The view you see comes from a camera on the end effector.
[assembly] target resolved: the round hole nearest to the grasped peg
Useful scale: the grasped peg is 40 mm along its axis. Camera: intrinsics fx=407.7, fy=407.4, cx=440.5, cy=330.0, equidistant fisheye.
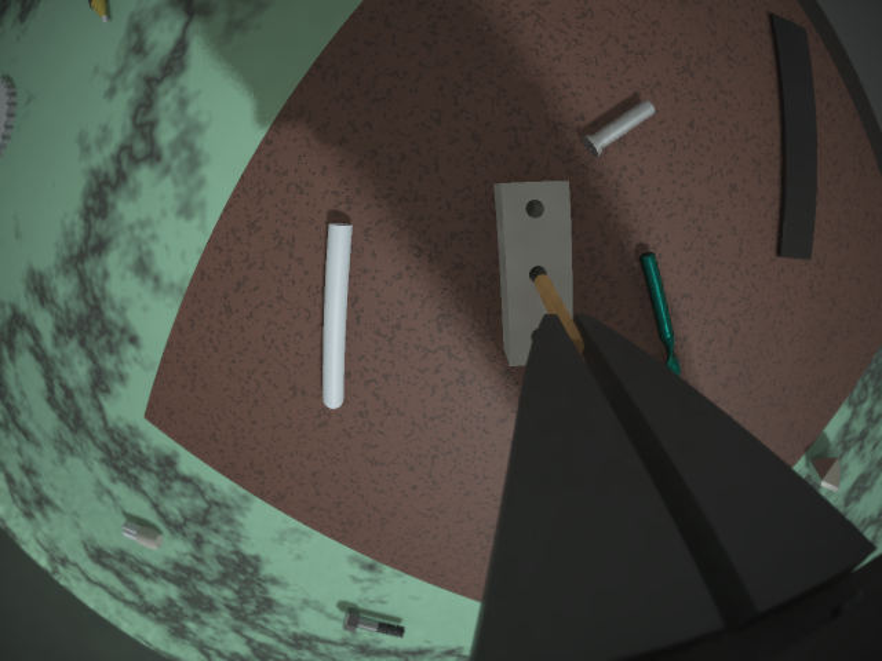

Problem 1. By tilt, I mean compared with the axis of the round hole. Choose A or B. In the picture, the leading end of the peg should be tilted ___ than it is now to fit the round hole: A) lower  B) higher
A
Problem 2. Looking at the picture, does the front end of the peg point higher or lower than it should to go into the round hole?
higher
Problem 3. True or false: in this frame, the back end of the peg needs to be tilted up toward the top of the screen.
True
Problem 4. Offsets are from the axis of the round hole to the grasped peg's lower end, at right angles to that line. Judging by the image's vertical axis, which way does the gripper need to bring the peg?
Up
